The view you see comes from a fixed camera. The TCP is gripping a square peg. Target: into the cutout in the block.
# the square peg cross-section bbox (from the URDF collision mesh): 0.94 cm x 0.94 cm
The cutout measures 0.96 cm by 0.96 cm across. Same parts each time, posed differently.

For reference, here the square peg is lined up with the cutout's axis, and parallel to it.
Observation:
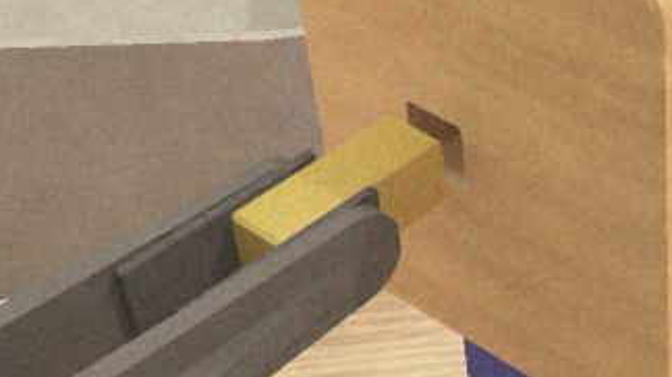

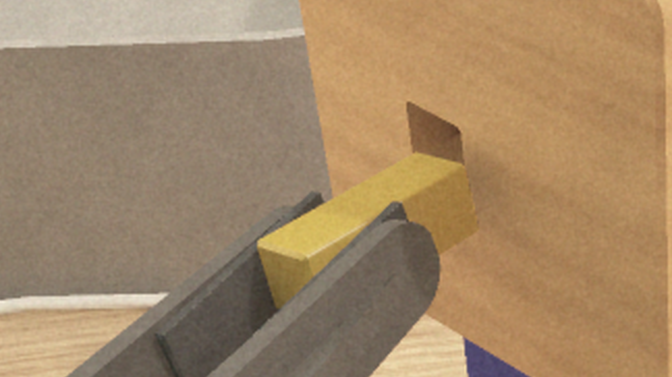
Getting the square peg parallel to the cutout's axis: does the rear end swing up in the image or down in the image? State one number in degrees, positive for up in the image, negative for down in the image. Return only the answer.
-3
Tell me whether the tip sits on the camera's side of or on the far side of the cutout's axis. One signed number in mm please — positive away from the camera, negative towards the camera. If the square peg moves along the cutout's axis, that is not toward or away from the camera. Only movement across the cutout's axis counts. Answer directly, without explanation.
-1.6
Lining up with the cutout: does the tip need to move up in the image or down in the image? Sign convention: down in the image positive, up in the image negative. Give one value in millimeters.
-5.4

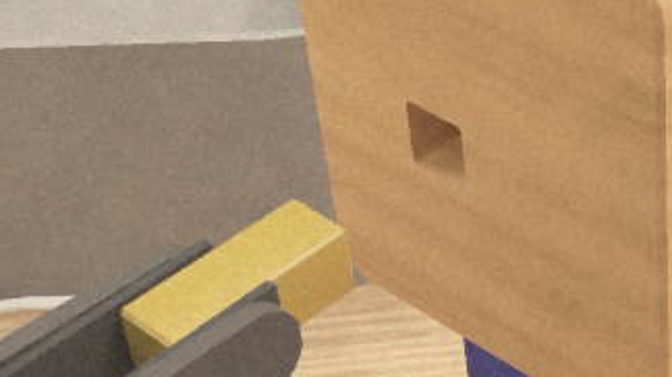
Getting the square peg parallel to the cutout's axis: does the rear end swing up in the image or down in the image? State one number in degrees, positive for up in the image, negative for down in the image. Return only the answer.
0
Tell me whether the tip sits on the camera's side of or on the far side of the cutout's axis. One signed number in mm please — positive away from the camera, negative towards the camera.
-2.4
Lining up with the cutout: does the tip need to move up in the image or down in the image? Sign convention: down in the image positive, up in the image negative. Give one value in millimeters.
-2.4

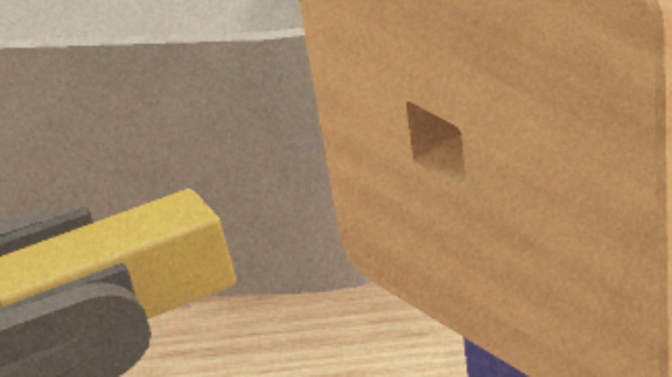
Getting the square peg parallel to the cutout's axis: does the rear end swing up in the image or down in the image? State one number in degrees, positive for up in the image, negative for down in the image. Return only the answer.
-12
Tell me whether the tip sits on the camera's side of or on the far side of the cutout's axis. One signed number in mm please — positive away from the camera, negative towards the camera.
1.1
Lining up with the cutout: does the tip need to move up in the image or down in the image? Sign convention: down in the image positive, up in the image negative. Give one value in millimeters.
5.2

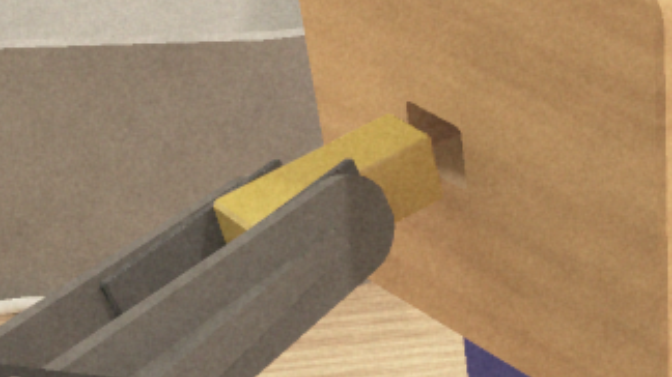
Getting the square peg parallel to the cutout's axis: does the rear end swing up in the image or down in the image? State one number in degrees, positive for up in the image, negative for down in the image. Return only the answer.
-5
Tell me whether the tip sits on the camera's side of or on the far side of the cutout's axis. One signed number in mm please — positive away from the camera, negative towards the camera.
1.5

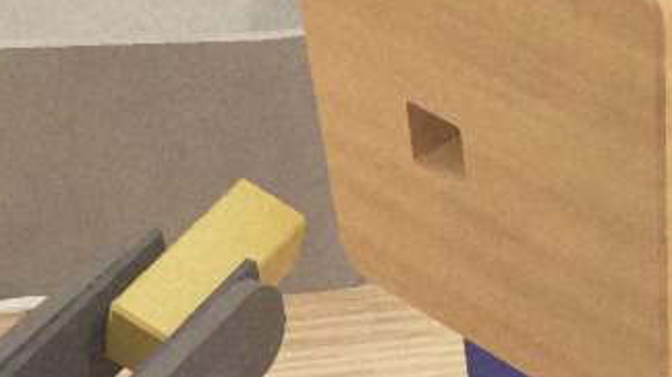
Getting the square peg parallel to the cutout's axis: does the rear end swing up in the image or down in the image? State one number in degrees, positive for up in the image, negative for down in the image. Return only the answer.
10
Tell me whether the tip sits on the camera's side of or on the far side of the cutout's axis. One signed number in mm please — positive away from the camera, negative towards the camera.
3.4
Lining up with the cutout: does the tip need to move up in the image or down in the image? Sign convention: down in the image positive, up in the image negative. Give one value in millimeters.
3.2

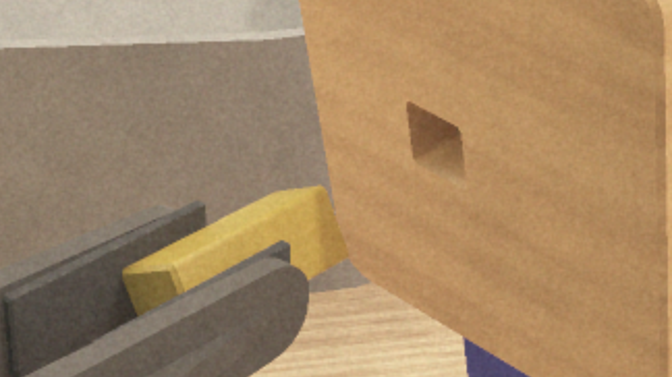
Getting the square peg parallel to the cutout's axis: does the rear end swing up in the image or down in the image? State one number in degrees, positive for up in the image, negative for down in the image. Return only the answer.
-4
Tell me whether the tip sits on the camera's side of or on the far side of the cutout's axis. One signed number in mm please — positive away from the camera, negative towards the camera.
4.0

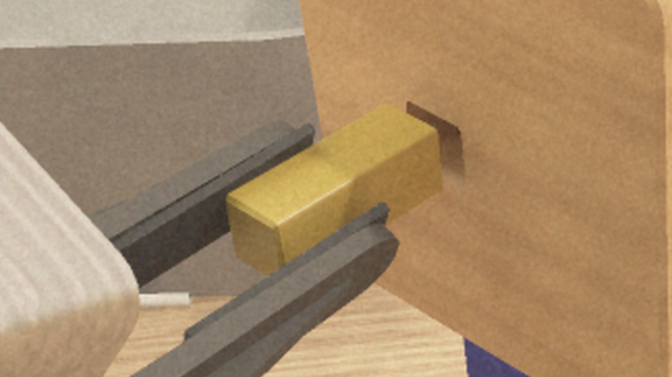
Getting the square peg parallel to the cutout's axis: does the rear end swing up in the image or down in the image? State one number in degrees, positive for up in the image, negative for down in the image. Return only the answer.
-2
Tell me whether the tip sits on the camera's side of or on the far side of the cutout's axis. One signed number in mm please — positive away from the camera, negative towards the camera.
-1.4
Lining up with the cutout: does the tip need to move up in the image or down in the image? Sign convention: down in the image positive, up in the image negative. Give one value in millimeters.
1.3
